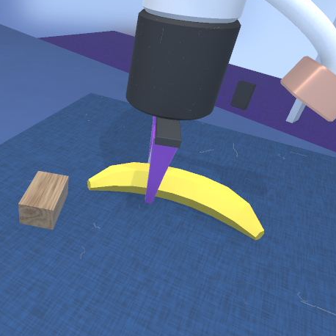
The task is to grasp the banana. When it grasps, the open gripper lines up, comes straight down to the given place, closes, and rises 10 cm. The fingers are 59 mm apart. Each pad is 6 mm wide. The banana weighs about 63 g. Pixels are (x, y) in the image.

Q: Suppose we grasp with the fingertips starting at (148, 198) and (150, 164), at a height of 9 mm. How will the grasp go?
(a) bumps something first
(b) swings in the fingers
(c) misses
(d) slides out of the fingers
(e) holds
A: e
